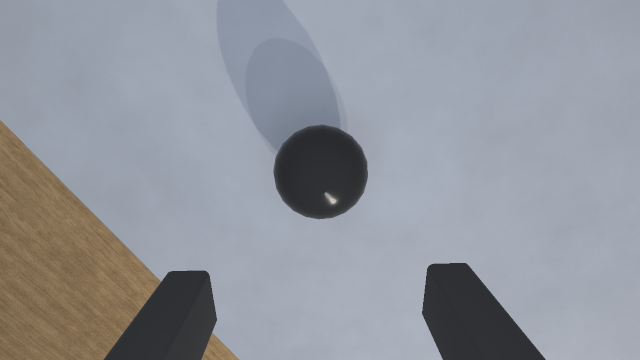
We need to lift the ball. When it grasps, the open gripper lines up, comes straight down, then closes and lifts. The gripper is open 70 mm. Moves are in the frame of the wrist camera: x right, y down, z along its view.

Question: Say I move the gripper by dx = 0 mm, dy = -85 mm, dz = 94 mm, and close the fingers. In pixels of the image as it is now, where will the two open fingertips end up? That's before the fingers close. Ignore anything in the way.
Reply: [265, 109] and [373, 106]

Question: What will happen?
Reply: The fingers miss it, and close on air.

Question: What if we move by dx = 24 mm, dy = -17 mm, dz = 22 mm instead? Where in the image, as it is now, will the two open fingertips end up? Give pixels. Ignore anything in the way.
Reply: [292, 234] and [463, 229]

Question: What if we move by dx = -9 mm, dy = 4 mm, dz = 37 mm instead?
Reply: [223, 273] and [377, 268]
